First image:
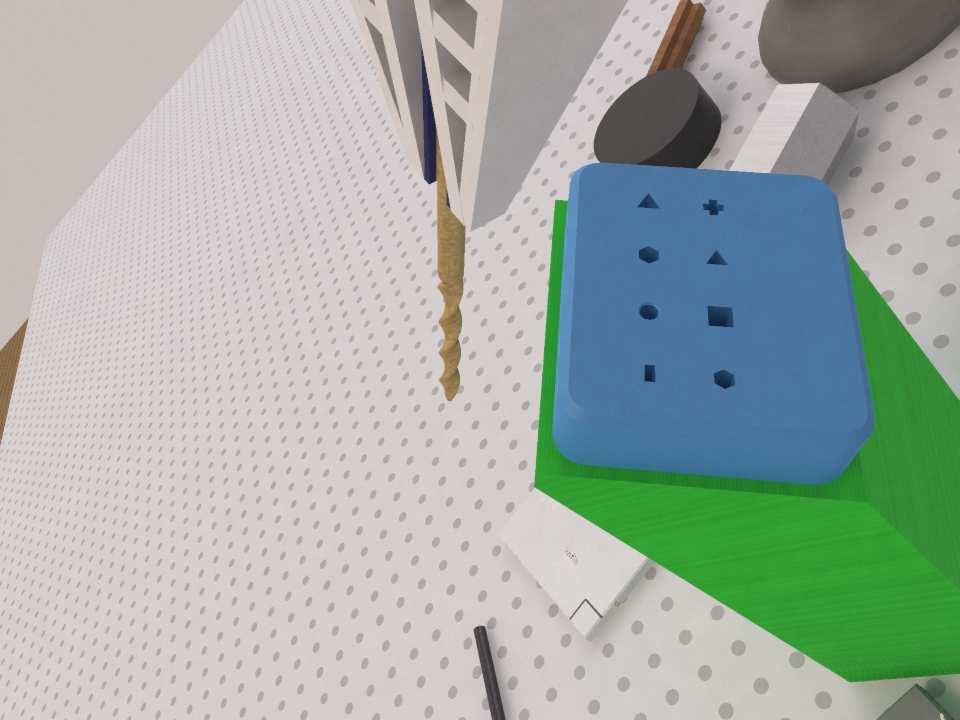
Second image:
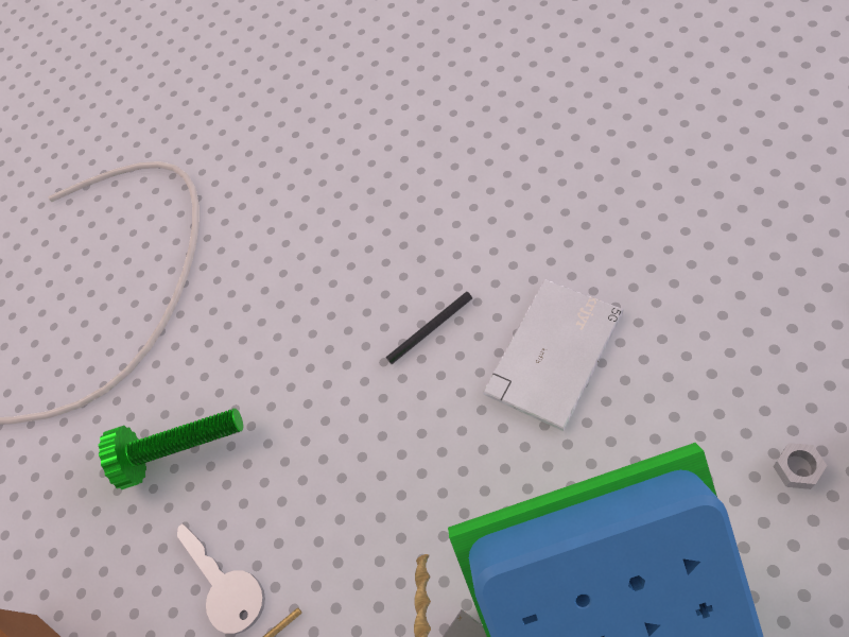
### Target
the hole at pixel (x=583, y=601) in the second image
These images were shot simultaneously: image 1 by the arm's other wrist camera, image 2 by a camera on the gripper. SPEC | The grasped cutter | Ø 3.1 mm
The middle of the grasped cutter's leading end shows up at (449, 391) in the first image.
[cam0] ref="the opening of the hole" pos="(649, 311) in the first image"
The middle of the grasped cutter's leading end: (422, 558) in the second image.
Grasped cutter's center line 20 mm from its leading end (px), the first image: (450, 317)
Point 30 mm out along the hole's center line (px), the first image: (680, 188)
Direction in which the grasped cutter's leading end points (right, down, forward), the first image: [-0.04, 0.50, 0.86]
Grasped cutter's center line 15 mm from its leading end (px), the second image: (422, 605)
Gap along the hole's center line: 14.7 mm
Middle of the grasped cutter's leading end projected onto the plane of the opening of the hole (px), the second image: (420, 524)
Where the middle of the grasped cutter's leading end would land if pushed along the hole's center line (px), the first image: (452, 440)

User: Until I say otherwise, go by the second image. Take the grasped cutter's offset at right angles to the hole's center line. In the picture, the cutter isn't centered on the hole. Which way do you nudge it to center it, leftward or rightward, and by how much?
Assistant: Rightward, 31.0 mm

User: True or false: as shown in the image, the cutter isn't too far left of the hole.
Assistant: False

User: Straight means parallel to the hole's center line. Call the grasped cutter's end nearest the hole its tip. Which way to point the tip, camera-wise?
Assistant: Away from the camera.

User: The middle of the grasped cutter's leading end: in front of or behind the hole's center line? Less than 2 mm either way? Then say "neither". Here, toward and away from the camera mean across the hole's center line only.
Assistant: In front

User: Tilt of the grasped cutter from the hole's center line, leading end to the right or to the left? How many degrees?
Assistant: 3 degrees right

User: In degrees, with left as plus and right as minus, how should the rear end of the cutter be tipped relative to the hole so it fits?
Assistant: -3°

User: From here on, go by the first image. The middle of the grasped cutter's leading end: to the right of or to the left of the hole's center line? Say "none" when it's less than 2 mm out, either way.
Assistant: Left
